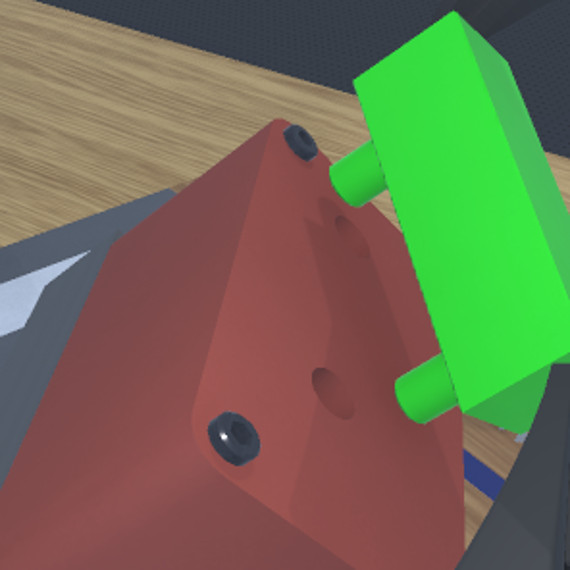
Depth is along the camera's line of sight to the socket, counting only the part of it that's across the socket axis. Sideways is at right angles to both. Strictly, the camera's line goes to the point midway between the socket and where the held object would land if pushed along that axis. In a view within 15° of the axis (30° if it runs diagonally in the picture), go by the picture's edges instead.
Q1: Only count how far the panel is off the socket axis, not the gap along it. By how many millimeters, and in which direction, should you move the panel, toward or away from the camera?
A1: 8.4 mm toward the camera
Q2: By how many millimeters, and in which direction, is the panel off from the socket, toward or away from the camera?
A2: 8.4 mm away from the camera
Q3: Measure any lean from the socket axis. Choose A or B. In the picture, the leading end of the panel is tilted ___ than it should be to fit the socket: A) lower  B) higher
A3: B
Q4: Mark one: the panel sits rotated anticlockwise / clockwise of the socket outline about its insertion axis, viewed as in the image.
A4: anticlockwise
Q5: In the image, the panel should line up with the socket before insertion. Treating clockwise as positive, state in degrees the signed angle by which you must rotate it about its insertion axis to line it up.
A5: +28.5°
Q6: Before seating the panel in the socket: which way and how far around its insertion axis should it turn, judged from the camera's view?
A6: clockwise 28.5°
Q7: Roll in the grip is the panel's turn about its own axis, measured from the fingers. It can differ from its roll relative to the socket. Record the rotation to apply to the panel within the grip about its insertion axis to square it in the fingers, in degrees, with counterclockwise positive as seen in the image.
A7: +3.6°
